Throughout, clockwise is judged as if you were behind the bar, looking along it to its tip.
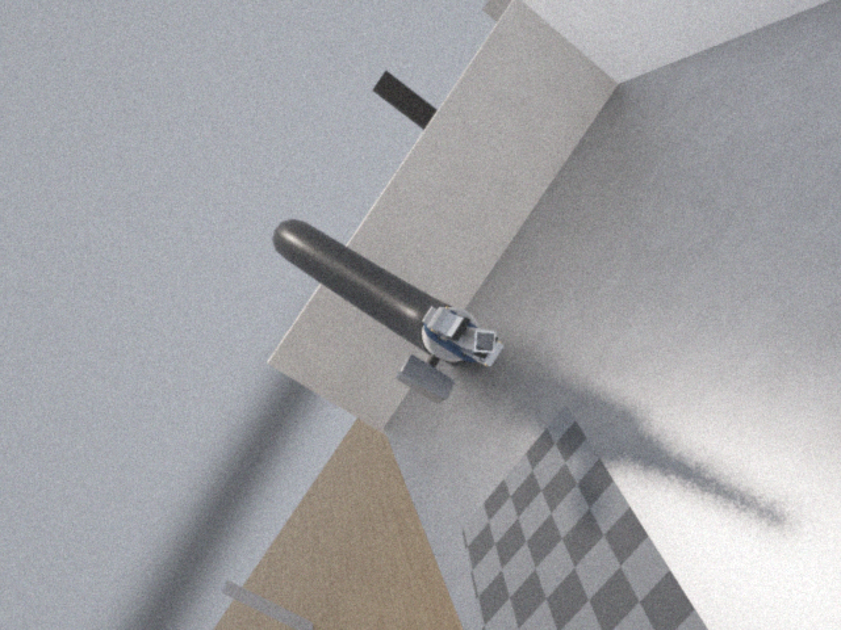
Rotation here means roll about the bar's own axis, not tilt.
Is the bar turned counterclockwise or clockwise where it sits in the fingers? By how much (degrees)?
29 degrees clockwise
